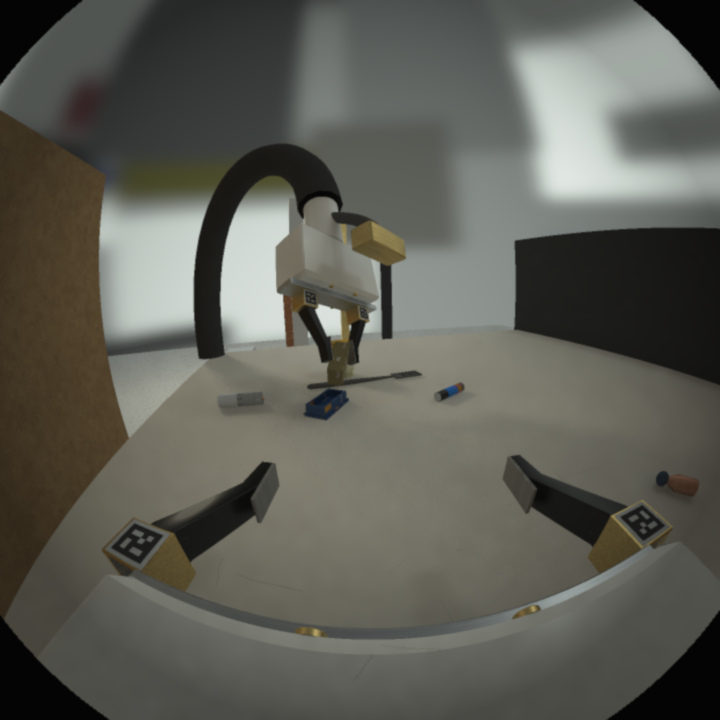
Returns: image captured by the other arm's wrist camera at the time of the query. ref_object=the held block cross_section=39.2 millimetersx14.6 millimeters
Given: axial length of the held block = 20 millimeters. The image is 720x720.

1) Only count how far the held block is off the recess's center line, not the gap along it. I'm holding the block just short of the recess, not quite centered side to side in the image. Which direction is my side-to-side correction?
Leftward.

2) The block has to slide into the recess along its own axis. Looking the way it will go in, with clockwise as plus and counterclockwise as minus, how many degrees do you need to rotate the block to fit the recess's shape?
+16°

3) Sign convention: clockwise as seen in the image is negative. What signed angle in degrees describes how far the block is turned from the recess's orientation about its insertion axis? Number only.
16

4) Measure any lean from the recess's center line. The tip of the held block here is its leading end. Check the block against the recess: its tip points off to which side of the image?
Left

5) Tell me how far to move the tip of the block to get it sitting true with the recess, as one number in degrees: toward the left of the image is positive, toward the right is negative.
-3°

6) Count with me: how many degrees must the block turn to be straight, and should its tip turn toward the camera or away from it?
30 degrees, toward the camera.

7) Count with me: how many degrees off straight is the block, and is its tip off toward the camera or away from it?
30 degrees, away from the camera.

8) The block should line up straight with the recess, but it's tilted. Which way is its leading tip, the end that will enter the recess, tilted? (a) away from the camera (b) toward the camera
a
